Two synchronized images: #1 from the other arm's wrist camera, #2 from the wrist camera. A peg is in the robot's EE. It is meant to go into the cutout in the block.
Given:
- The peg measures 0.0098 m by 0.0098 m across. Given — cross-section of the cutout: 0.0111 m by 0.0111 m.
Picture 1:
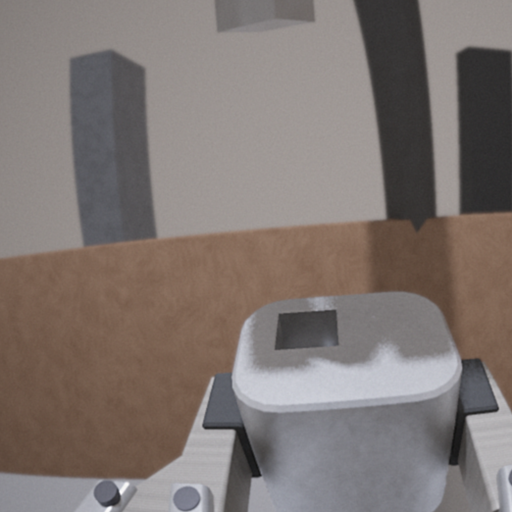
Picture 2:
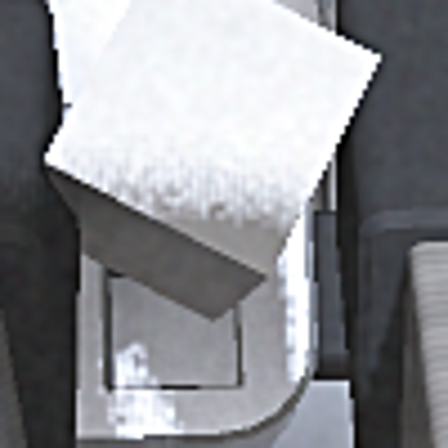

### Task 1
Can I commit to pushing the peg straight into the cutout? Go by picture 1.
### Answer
No. Tilt the peg's rear end 5.1° nearer to the camera, pivoting on its leading end. Twist it 28.9° anticlockwise, as seen from its rear end. Move the peg 1.7 mm to the right. Then slide it straight in.
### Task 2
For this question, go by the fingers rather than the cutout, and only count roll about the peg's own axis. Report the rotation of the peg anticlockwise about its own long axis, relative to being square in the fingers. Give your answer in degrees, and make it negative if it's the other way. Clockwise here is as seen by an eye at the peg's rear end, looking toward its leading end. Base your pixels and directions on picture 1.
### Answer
-29.1
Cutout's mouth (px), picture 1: [306, 327]
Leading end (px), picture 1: [267, 26]
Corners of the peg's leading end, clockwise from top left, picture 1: [217, 32], [275, 18], [315, 22], [260, 32]
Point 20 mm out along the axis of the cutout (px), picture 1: [294, 225]
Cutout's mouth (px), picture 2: [171, 321]
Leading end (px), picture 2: [179, 216]
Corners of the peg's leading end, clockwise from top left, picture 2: [144, 111], [285, 183], [214, 322], [71, 248]
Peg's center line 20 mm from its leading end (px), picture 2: [189, 183]
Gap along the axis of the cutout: 50.6 mm
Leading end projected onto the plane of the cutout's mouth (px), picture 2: [190, 315]
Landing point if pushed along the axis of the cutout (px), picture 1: [297, 329]
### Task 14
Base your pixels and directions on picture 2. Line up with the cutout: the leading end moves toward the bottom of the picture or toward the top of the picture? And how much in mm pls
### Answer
Down, 0.6 mm
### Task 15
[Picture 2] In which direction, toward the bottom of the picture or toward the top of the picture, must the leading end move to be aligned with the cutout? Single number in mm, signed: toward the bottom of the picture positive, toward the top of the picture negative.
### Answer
0.6
